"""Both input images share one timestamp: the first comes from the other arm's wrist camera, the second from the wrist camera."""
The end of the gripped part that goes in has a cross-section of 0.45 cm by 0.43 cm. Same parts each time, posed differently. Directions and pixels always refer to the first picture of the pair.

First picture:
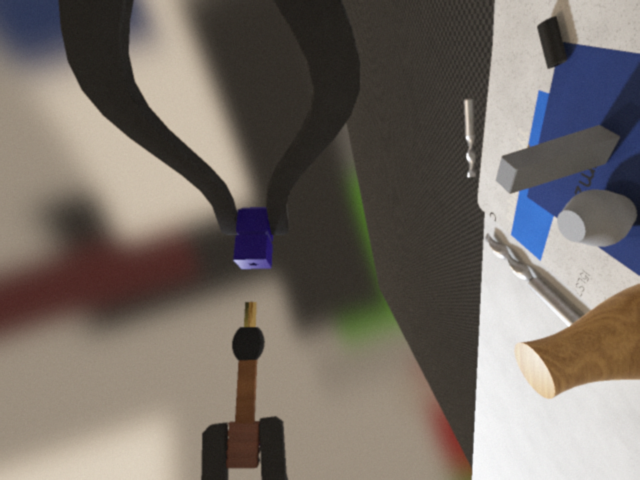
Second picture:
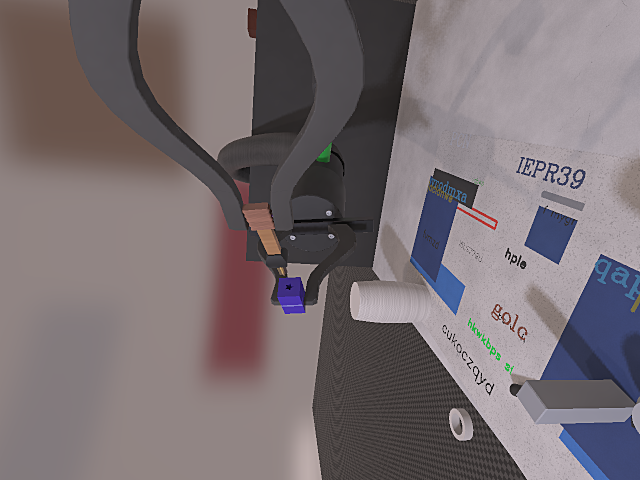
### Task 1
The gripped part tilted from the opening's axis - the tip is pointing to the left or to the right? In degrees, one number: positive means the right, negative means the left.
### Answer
-1
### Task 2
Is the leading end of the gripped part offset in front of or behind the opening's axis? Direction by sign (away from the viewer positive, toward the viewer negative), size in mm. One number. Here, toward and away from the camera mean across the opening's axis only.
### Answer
0.0
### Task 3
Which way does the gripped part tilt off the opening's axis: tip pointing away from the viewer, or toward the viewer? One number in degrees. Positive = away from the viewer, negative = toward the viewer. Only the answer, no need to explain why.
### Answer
-3
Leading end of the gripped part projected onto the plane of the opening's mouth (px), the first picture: (253, 264)

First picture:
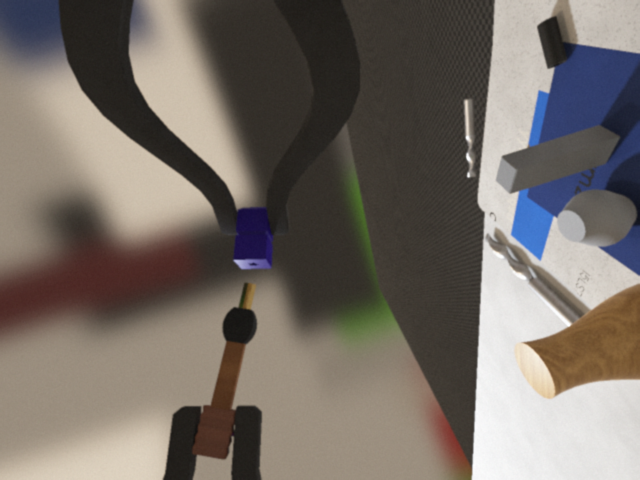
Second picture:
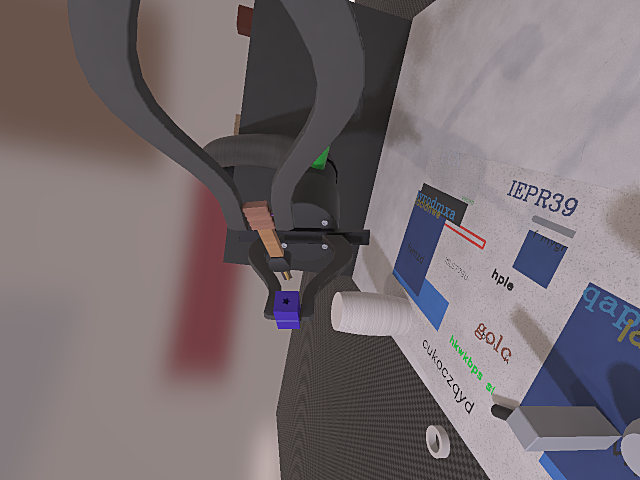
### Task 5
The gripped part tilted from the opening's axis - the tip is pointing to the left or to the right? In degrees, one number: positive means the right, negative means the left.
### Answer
+9
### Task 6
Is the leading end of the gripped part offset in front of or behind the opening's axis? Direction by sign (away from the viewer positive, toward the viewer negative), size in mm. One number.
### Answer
-8.5
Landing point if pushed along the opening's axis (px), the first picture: (251, 257)

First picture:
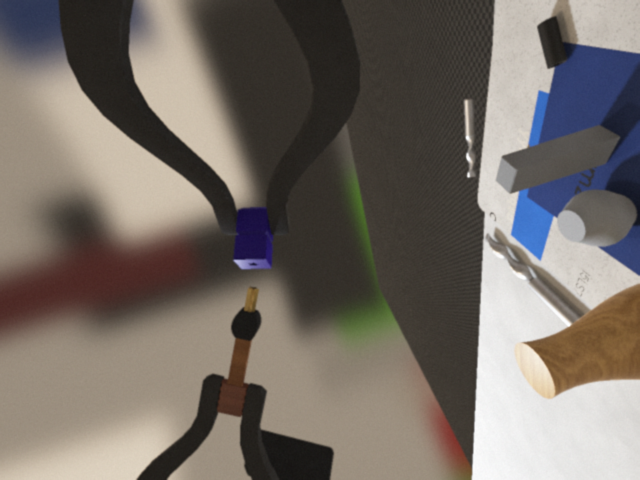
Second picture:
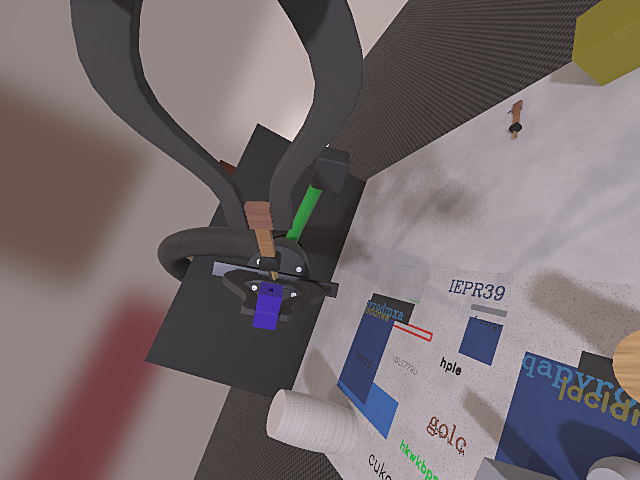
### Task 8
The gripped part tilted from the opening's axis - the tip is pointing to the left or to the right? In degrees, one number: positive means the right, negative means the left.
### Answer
+7
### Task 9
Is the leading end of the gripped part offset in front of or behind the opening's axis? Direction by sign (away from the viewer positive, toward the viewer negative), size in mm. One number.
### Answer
+2.3
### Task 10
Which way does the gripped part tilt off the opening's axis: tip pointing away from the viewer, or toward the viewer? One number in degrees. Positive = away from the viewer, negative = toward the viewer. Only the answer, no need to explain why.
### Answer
-30
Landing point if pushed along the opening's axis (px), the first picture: (254, 265)

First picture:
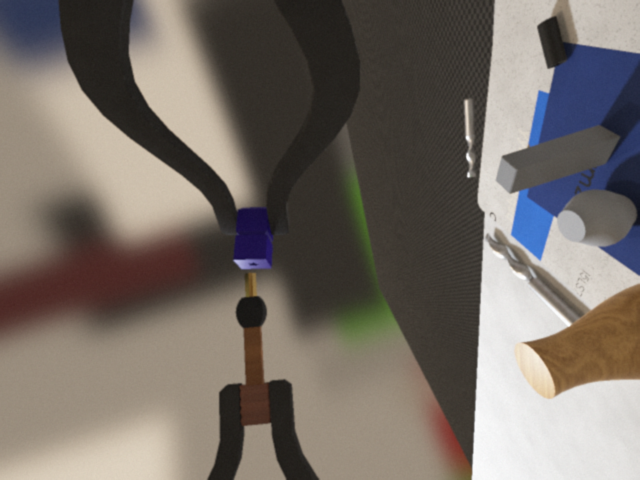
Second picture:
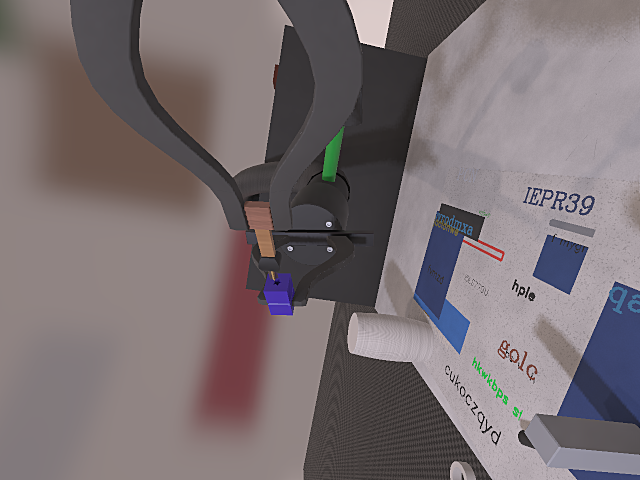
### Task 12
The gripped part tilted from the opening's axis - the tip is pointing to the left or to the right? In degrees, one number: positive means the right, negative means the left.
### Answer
-6
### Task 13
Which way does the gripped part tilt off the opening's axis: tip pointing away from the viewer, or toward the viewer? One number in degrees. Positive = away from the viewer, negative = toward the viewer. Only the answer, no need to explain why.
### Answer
-6
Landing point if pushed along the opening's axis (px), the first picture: (250, 264)
